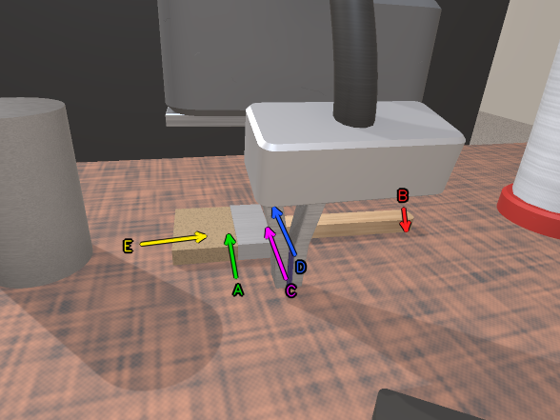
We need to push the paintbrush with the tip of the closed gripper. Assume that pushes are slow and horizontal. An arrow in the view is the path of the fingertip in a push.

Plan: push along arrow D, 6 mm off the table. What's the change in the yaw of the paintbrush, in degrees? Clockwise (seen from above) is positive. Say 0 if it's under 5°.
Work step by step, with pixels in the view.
The push goes from (294, 254) to (274, 208).
In the view, it goes mostly up.
The center of mass is at (267, 228).
The push's line passes right of the center of mass.
Pushing up, right of the center of mass, turns it counterclockwise.
Answer: -27
